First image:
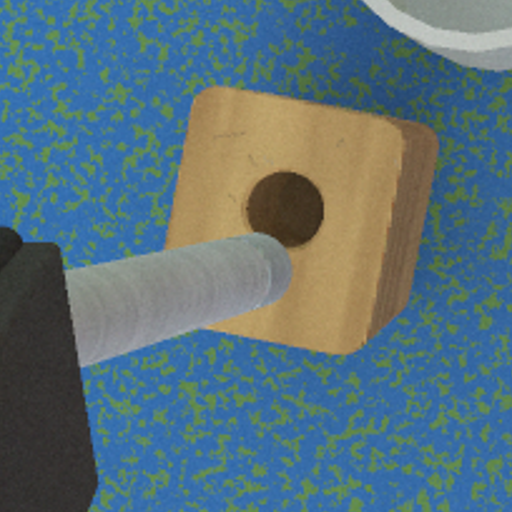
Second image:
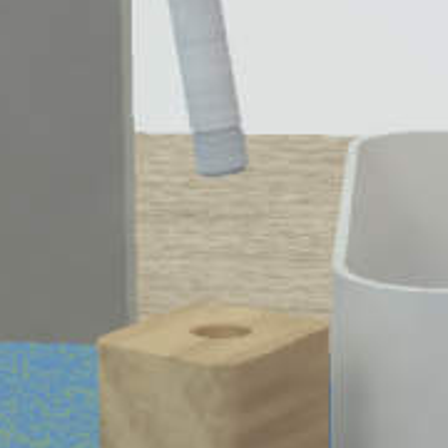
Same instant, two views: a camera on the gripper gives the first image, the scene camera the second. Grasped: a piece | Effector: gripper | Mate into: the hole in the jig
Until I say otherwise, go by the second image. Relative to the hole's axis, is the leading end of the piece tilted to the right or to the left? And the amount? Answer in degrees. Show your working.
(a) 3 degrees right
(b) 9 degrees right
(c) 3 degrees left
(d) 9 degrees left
Leading end at (224, 173)
20 mm back along its center line: (205, 64)
If it were straight, that would be at (223, 63)
The difference has a component of 18.1 px to the left
At about 5.56 px/mm, that's 18.1 / 5.56 = 3.3 mm
Its back end leans asin(3.3 / 20) = 9° that way, so its leading end points to the right
Answer: b
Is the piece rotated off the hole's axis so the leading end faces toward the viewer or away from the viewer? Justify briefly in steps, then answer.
If it were straight, the piece would be seen about 79° from end-on
It's seen about 82° from end-on
Its back end leans 82 - 79 = 3° away from the viewer, so its leading end points toward the viewer
Answer: Toward
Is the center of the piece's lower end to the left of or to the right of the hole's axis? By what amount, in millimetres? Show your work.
Leading end at (224, 173), hole at (221, 329)
Gap along the axis ≈ 31.5 mm
Pushed straight in, it lands at (225, 339)
Its miss has a component of 4.1 px to the right
Scale that way ≈ 5.32 px/mm
Offset = 4.1 / 5.32 = 0.8 mm
Answer: Right, 0.8 mm
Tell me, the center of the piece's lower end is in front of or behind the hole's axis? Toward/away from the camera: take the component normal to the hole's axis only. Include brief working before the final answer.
The second image: leading end at (224, 173), hole at (221, 329)
The first image: leading end at (259, 268), hole at (284, 210)
Let g be the gap along the axis, d the offset away from the second image's camera, and s the offset to the right in the second image
s ≈ 0.8 mm
In the second image it looks 28.5 mm out along the axis: 0.96 g + 0.26 d = 28.5
In the first image it looks 6.6 mm across the axis (down is positive): -0.98 d - 0.2 s = 6.6
Solving: g = 31.6 mm, d = -6.9 mm
Answer: In front
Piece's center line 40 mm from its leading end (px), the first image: (100, 311)
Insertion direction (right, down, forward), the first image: [0.00, -0.04, 1.00]
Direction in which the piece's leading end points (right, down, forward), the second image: [0.18, 0.96, 0.23]
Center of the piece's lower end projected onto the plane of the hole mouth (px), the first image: (308, 250)
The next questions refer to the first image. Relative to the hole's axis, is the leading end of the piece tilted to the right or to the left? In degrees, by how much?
Right, 10 degrees
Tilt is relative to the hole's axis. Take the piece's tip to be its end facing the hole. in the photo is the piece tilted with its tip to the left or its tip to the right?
right
